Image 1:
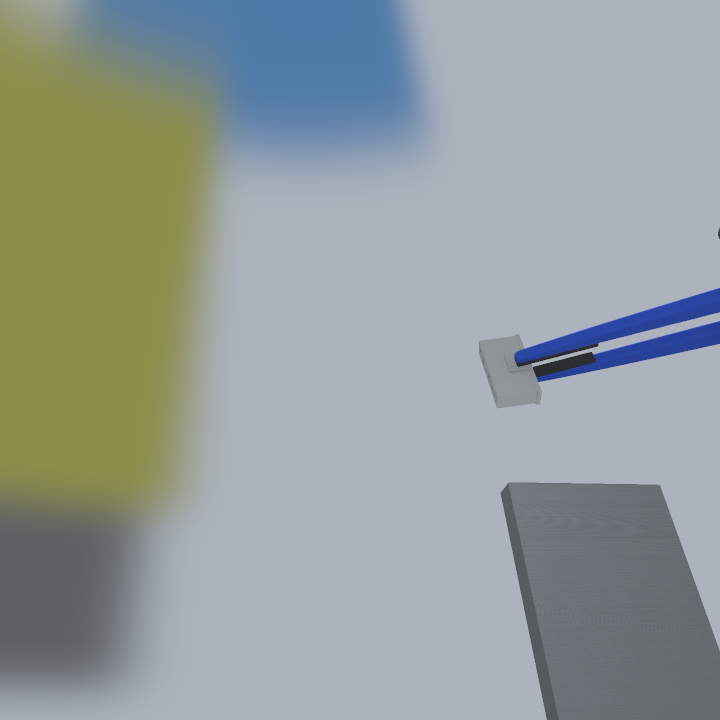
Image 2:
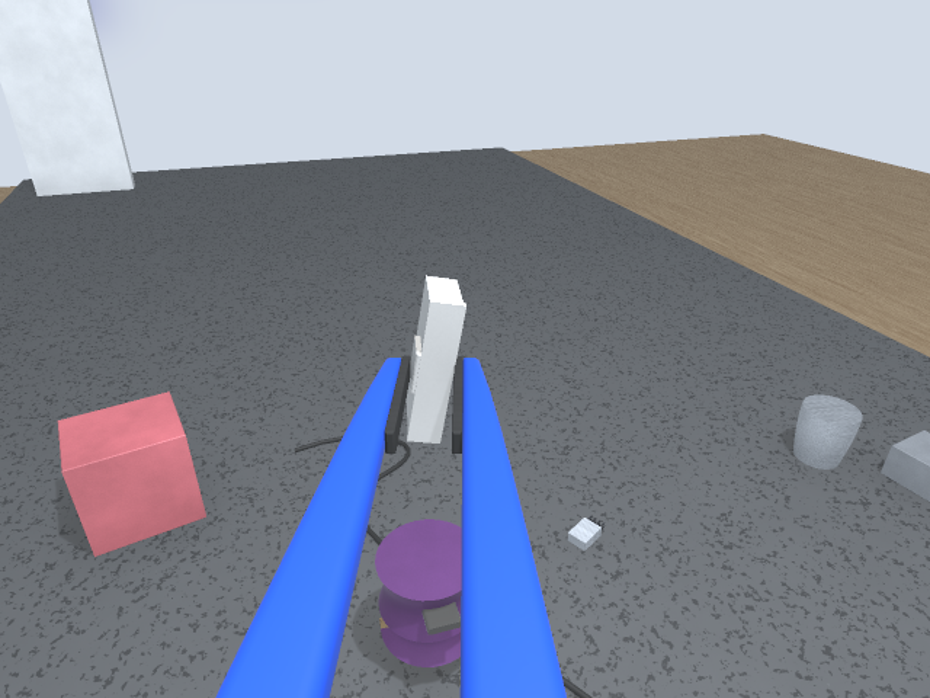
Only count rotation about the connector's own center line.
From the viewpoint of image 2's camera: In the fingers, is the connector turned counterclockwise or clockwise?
Clockwise

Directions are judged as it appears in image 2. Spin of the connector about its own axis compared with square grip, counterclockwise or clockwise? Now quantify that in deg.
Clockwise, 10 deg

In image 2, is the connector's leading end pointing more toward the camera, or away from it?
Away
